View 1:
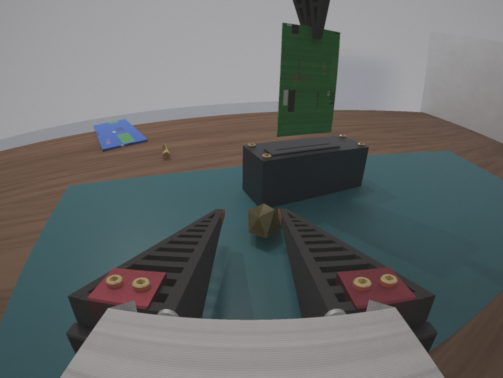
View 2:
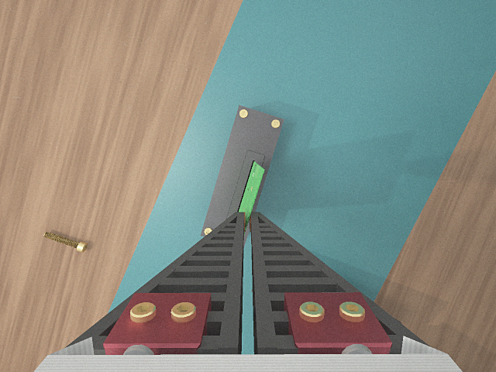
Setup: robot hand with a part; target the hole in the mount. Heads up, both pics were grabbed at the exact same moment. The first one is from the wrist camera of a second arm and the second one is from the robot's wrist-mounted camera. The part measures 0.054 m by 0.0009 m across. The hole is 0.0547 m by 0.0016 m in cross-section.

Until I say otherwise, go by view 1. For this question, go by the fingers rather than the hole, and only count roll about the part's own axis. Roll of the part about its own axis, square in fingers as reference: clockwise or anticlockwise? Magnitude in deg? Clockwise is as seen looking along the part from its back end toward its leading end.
clockwise, 17°
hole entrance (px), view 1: [304, 146]
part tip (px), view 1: [305, 134]
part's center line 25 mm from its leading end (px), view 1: [308, 104]
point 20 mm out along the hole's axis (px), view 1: [306, 123]
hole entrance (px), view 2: [244, 192]
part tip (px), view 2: [244, 194]
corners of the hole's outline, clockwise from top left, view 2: [252, 161], [254, 161], [235, 223], [233, 223]
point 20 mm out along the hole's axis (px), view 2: [244, 196]
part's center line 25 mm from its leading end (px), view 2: [245, 200]
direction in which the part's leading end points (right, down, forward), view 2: [-0.03, -0.12, 0.99]
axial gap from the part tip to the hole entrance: 10.6 mm
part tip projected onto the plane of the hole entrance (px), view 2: [244, 192]
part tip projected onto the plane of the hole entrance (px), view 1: [304, 146]
